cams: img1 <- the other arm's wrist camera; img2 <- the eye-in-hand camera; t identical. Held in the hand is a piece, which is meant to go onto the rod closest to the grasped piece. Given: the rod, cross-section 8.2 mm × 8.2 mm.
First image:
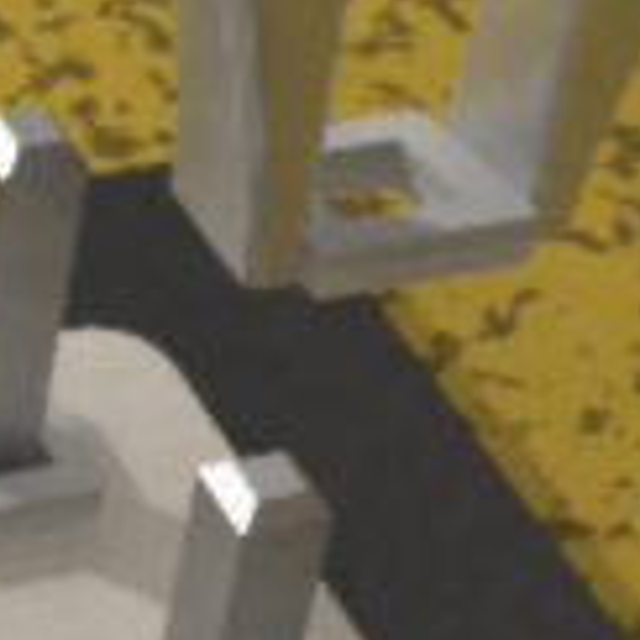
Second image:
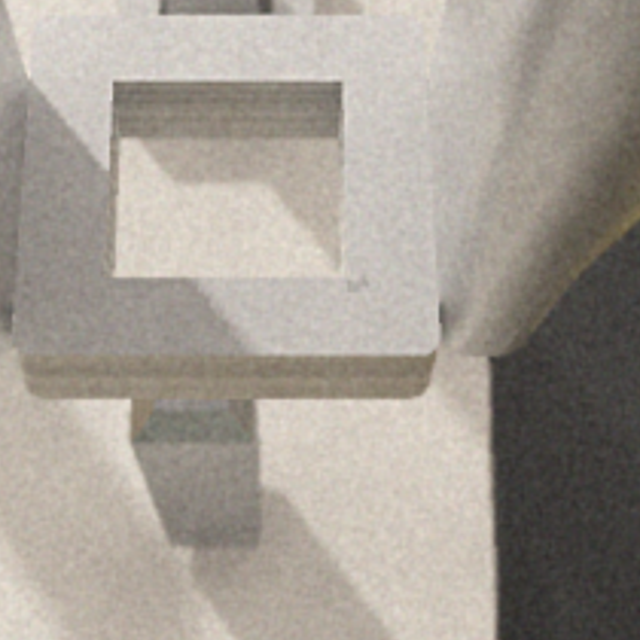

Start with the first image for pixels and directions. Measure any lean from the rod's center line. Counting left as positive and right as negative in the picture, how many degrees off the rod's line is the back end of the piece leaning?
6°

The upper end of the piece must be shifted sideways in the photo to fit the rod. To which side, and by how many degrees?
Right, 6°

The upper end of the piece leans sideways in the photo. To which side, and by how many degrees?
Left, 6°

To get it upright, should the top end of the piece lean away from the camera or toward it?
toward

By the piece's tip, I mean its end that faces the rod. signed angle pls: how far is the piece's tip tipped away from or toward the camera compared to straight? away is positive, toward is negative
-10°

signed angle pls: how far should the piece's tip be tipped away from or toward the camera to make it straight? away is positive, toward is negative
+10°

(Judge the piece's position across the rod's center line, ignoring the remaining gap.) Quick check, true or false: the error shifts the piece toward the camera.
False

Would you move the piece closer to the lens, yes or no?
Yes

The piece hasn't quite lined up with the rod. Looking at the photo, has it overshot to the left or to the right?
It has overshot to the right.

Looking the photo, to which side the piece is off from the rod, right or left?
Right

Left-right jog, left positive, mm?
3.0 mm
